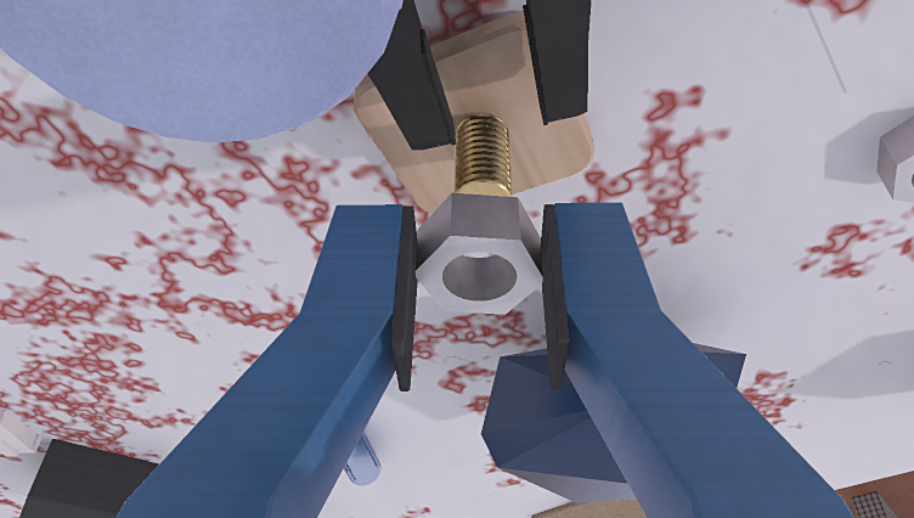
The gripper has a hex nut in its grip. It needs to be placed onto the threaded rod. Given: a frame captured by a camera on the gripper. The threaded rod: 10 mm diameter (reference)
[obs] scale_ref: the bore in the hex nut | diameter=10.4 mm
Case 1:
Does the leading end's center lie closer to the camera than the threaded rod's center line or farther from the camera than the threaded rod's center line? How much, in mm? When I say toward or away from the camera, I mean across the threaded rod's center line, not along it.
closer, 5.5 mm

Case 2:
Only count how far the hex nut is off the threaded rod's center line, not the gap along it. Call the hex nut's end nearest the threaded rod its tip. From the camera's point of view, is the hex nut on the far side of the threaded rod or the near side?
The near side

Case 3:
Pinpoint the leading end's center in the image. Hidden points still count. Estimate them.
(479, 233)

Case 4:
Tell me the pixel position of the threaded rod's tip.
(483, 203)

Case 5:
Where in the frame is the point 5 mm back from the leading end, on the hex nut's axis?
(479, 259)

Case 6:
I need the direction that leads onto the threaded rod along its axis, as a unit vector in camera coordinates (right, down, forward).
[0.01, -0.76, 0.66]

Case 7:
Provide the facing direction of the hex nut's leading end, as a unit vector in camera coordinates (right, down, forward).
[0.01, -0.76, 0.66]

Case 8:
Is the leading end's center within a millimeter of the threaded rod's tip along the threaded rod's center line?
no

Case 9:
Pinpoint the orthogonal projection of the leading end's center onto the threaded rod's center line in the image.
(483, 258)

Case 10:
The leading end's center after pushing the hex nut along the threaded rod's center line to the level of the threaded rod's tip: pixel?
(478, 177)
